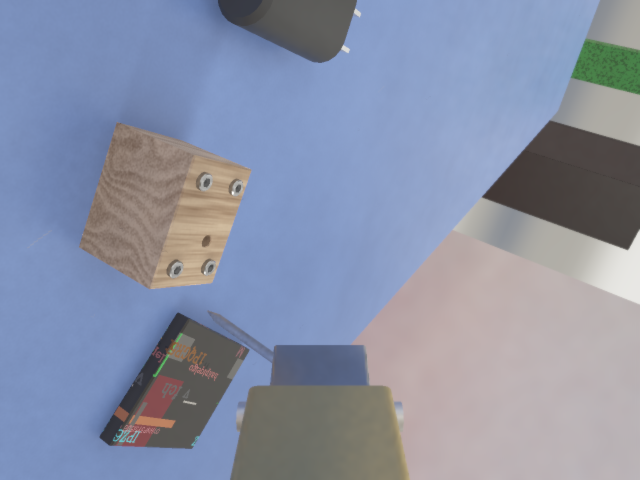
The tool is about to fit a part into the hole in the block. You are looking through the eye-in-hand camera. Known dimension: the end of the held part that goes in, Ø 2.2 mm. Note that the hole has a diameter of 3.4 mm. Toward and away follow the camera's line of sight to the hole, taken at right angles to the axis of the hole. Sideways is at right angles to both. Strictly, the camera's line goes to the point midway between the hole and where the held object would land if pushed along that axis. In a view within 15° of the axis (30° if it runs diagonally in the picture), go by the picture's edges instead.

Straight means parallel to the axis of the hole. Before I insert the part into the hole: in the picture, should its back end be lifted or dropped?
Lifted
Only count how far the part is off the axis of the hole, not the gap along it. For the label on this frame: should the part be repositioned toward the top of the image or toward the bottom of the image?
Top
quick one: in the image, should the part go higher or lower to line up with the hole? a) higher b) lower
a
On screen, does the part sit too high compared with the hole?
No
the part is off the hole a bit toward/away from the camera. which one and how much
toward, 6.8 mm
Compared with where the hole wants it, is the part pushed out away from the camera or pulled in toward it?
Pulled in
